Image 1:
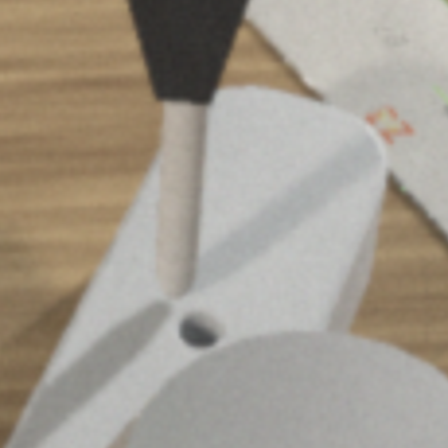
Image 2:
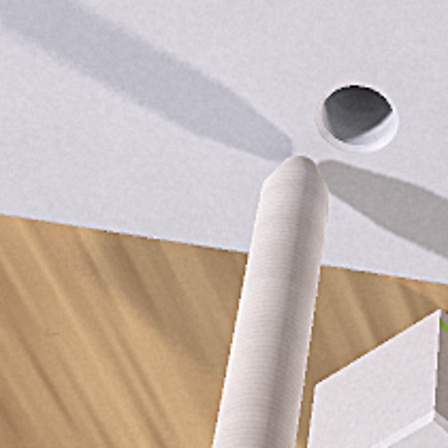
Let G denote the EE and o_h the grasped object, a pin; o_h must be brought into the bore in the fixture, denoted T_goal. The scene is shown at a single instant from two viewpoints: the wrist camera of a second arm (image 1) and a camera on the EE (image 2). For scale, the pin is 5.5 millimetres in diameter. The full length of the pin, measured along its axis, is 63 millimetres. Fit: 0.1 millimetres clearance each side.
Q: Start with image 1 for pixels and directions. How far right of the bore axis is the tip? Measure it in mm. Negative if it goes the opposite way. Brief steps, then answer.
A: Tip at (175, 290), bore at (200, 329)
Gap along the axis ≈ 1.3 mm
Pushed straight in, it lands at (174, 296)
Its miss has a component of 28.2 px left
Scale that way ≈ 7.63 px/mm
Offset = 28.2 / 7.63 = 3.7 mm
Final answer: -3.7

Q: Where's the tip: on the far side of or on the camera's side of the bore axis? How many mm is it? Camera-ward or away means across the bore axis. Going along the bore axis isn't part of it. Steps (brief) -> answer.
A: Image 1: tip at (175, 290), bore at (200, 329)
Image 2: tip at (299, 170), bore at (356, 119)
Let g be the gap along the axis, d the offset away from image 1's camera, and s the offset to the right in image 1
s ≈ -3.7 mm
In image 1 it looks 4.8 mm out along the axis: 0.64 g + 0.77 d + 0.01 s = 4.8
In image 2 it looks -4.1 mm across the axis (right is positive): -0.97 d - 0.25 s = -4.1
Solving: g = 1.3 mm, d = 5.2 mm
Final answer: 5.2 mm to the far side
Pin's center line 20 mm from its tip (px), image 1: (181, 186)
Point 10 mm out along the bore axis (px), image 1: (204, 279)
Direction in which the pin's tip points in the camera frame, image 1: [-0.04, 0.69, 0.72]
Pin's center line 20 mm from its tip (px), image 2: (272, 335)
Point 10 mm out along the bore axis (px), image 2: (347, 195)
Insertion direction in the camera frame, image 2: [0.03, -0.67, 0.74]
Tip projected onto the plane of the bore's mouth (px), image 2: (301, 161)
